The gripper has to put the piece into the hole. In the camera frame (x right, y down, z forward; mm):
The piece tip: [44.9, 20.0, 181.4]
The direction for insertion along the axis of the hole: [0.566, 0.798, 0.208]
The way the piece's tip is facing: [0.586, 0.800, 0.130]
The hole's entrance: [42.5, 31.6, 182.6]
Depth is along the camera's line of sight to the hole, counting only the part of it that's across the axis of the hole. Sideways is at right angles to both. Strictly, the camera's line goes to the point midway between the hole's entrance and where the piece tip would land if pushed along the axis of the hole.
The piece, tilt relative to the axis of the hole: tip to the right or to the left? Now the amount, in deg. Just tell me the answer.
right, 1°

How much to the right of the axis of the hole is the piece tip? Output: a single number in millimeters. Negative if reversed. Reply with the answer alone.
+8.5

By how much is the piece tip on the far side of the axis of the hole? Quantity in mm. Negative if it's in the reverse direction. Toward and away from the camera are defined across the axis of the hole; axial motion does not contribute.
+1.6

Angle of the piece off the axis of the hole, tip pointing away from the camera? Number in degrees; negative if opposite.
-4
